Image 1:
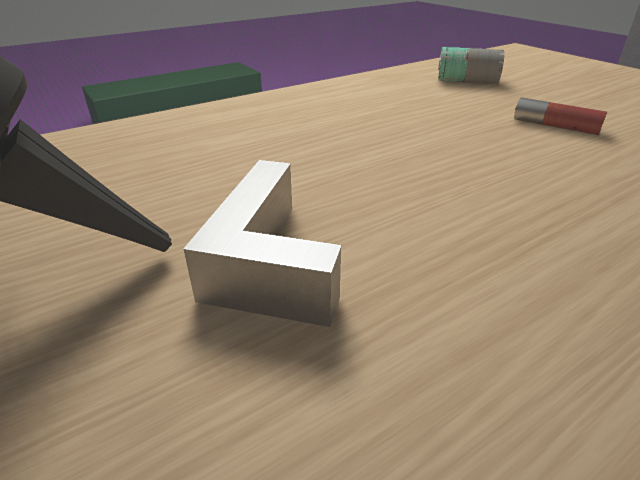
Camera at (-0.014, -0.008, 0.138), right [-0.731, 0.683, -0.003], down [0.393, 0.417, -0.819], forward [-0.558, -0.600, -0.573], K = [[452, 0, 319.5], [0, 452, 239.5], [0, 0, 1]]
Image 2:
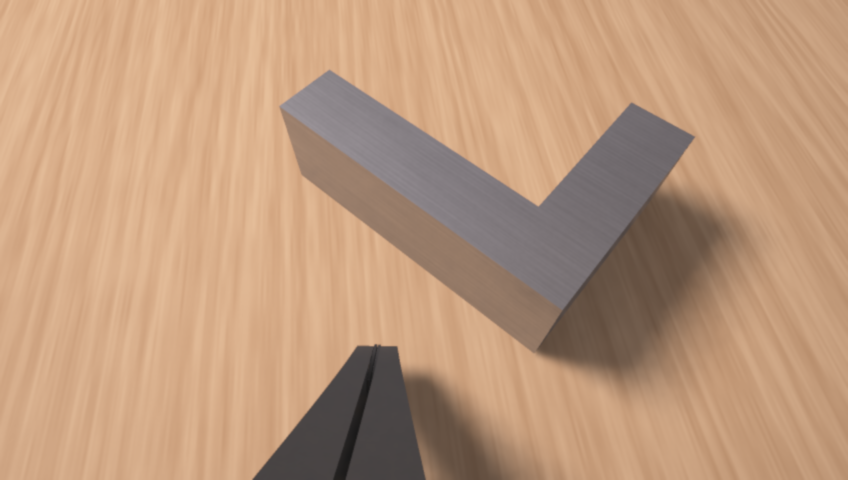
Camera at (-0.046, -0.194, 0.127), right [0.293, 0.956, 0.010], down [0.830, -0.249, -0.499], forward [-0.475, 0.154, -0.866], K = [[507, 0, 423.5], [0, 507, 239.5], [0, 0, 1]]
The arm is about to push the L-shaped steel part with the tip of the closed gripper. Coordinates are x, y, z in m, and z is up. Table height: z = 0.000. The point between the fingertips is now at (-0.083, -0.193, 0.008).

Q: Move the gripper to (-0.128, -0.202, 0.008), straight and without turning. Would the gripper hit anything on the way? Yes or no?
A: No

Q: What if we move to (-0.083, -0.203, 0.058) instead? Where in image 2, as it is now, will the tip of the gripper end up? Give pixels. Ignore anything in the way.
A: (293, 273)

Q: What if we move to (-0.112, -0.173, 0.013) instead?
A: (424, 225)

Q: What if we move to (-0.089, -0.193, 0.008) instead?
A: (372, 334)
